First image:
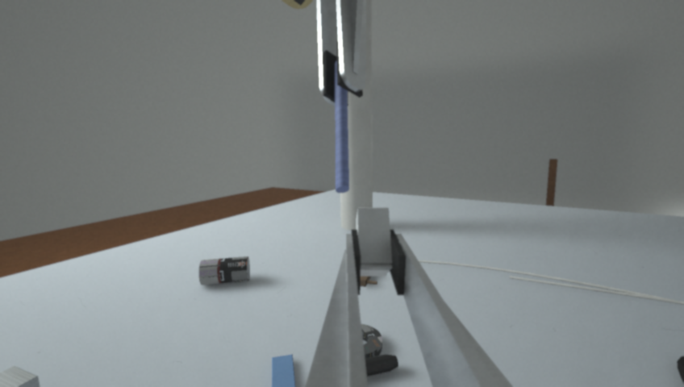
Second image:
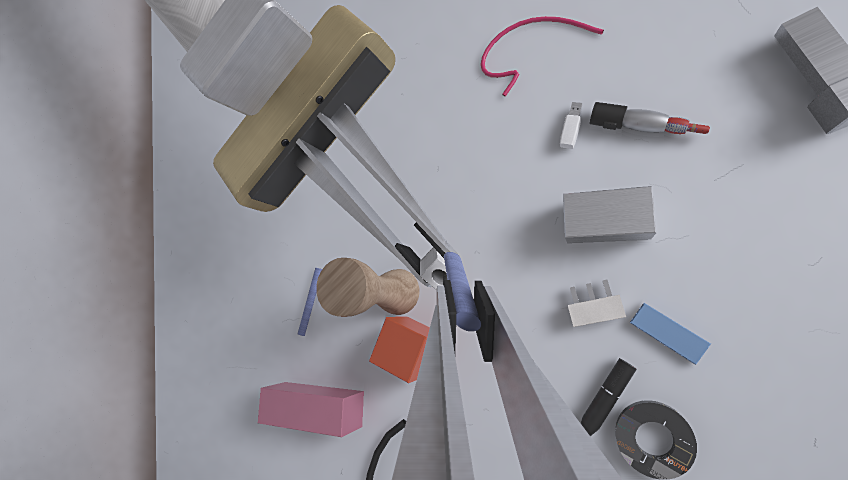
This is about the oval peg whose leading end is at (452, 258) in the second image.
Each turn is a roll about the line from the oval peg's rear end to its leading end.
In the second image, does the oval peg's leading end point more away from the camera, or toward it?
away
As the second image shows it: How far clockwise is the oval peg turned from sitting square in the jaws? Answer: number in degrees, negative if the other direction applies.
24
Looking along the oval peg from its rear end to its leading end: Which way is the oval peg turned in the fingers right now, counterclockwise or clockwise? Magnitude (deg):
24° clockwise
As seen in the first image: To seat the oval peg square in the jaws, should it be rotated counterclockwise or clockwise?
clockwise
